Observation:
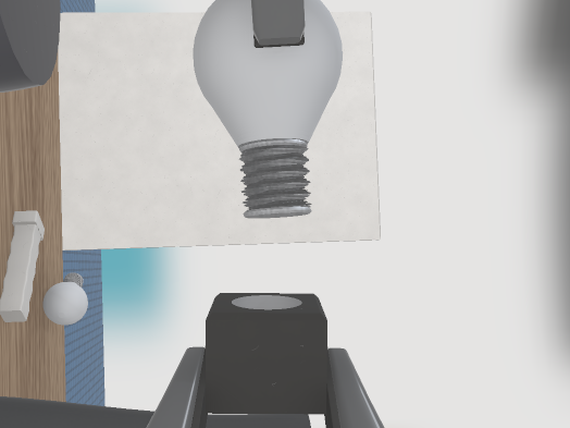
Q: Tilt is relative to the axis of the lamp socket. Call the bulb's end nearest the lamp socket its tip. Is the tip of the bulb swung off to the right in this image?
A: Yes.

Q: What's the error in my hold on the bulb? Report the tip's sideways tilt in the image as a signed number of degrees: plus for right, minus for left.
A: 4°

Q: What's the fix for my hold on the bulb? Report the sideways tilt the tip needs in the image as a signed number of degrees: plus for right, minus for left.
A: -4°

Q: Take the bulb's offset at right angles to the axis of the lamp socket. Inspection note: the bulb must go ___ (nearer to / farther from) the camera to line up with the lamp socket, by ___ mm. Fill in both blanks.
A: Farther from, 11.6 mm

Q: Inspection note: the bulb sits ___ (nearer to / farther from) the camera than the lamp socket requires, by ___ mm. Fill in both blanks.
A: Nearer to, 11.6 mm

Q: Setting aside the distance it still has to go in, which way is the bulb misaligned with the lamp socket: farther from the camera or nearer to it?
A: Nearer

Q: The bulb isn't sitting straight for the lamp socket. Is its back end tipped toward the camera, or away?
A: Away

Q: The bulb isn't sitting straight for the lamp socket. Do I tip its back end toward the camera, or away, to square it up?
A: Toward

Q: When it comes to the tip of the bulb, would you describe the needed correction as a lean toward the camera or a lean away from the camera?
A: Away

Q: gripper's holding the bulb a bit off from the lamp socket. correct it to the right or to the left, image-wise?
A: to the left

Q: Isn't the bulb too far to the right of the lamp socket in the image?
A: Yes
